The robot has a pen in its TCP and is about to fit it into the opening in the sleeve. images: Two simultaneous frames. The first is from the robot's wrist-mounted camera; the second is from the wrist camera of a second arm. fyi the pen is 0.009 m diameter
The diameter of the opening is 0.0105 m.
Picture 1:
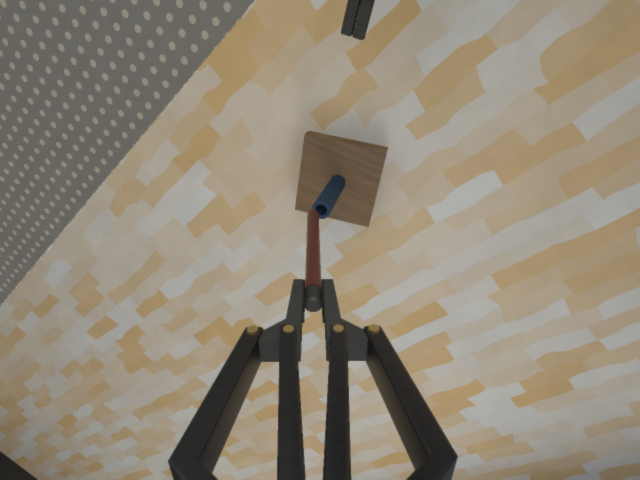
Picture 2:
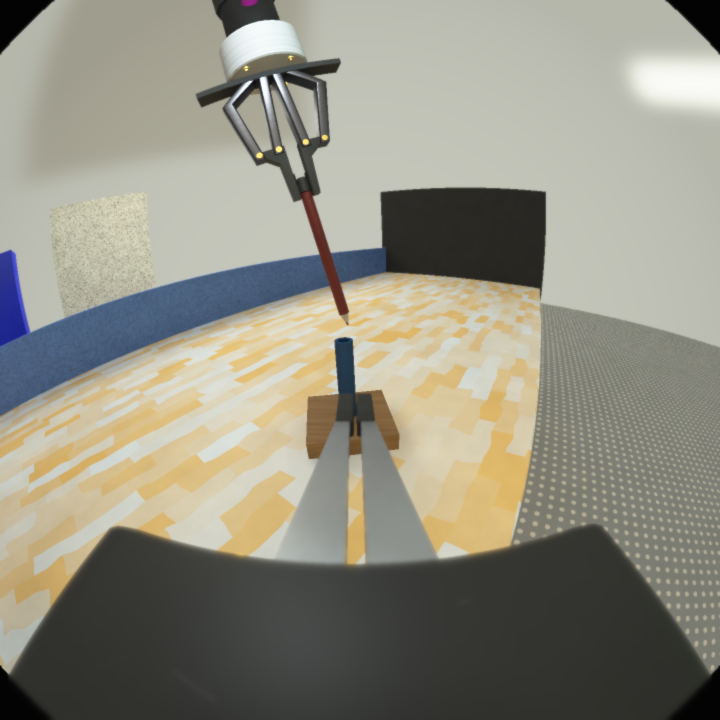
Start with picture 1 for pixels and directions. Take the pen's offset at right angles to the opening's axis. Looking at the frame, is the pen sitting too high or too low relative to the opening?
Too high

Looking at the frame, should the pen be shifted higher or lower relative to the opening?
Lower

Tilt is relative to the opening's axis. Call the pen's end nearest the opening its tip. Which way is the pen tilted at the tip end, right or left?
Left

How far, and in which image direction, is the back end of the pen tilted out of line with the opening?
14° to the right

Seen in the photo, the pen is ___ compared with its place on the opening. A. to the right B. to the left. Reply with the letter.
B

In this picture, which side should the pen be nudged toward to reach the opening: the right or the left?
It should be nudged toward the right.
